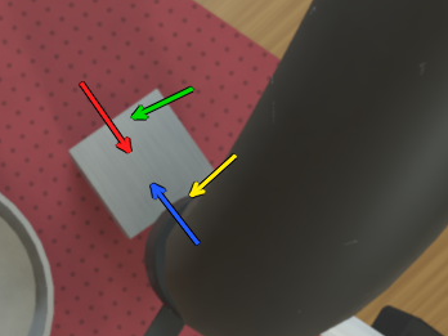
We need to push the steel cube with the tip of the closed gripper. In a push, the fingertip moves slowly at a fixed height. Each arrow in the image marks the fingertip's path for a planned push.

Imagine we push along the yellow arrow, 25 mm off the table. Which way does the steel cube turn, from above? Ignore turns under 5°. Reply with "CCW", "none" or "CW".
CW
